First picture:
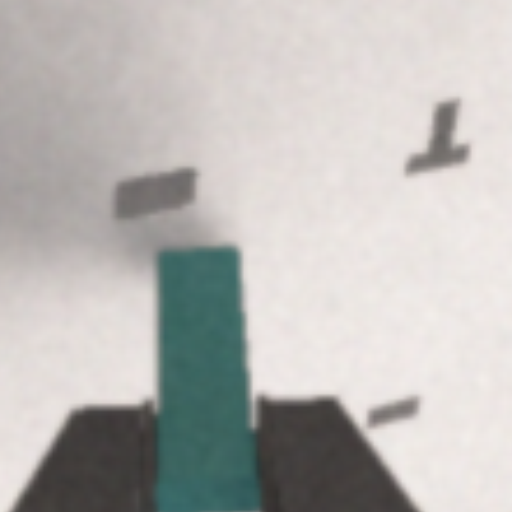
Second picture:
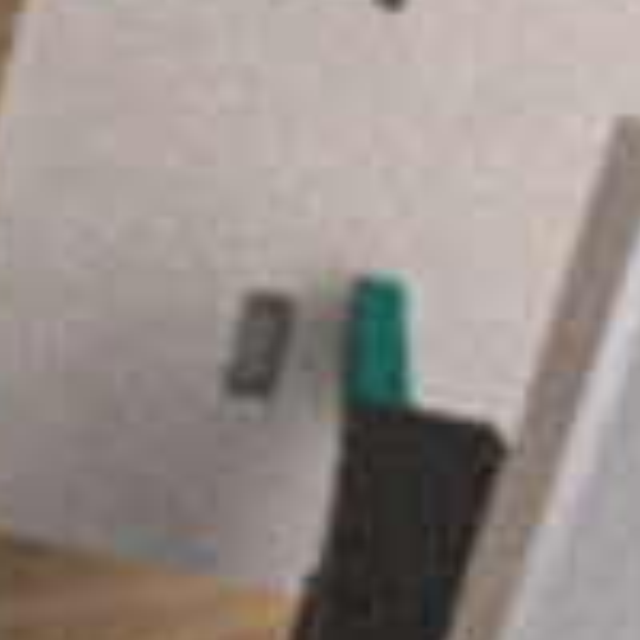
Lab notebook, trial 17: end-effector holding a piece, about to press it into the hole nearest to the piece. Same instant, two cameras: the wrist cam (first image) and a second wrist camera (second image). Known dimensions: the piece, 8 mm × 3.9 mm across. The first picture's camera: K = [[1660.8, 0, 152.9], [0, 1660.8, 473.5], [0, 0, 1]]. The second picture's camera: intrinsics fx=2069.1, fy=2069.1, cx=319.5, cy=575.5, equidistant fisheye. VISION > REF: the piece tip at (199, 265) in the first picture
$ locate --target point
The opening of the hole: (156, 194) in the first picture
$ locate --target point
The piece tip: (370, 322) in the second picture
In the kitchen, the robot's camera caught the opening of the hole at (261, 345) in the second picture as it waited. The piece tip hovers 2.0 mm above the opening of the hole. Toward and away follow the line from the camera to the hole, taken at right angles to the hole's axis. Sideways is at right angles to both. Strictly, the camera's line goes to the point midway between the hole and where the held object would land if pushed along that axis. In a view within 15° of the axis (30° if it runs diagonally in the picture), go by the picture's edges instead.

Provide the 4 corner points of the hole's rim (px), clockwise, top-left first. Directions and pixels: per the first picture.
(116, 183), (198, 166), (195, 206), (114, 223)
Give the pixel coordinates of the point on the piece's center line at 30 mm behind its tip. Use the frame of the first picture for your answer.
(206, 454)
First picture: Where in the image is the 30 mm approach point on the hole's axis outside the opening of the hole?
(319, 375)
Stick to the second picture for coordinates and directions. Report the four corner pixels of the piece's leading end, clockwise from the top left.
(355, 273), (406, 281), (386, 369), (336, 362)
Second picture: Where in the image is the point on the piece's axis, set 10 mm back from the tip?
(373, 391)
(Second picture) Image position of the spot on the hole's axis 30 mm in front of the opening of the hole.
(328, 401)
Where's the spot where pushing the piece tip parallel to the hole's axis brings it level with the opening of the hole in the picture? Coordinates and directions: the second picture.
(366, 319)
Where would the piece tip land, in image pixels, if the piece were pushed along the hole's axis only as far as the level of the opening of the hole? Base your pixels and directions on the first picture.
(190, 255)
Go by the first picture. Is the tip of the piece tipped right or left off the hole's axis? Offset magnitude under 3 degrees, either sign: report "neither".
Right
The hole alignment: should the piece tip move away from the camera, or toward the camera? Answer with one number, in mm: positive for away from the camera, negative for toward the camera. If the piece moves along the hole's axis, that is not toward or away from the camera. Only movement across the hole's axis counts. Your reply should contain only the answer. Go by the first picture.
-8.3
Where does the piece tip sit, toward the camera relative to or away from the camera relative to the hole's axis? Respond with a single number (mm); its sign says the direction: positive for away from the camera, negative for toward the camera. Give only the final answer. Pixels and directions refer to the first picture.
+8.3
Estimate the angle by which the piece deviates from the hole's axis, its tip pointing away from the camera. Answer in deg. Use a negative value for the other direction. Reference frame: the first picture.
+19
